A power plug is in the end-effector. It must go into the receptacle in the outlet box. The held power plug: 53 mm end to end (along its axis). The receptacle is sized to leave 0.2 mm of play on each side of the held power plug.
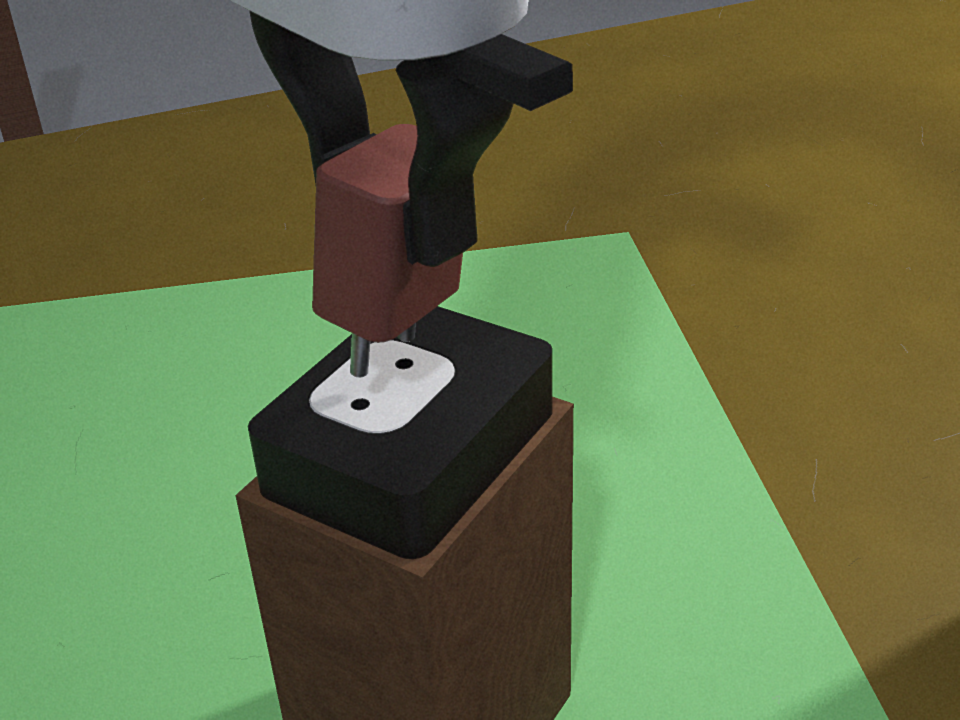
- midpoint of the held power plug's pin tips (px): [382, 355]
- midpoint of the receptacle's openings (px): [382, 383]
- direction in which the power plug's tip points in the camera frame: [-0.11, 0.80, 0.59]
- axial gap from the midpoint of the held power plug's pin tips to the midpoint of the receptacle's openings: 11.9 mm
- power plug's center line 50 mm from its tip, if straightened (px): [363, 168]
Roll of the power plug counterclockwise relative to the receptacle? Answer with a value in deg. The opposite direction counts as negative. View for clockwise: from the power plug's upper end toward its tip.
-1
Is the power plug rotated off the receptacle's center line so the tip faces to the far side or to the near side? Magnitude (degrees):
far side, 1°
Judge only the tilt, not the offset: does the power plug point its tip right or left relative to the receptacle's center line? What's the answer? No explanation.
left
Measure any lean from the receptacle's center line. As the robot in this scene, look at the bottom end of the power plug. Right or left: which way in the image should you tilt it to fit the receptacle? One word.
right
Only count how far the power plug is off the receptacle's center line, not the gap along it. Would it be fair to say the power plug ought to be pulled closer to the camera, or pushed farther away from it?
pushed
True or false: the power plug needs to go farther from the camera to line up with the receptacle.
True
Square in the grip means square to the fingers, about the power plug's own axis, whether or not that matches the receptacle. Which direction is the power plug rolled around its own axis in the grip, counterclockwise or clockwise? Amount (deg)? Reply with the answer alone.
counterclockwise, 17°
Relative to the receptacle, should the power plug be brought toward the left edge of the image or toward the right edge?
It should be brought toward the left edge.
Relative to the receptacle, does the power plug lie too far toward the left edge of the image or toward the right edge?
It lies too far toward the right edge.
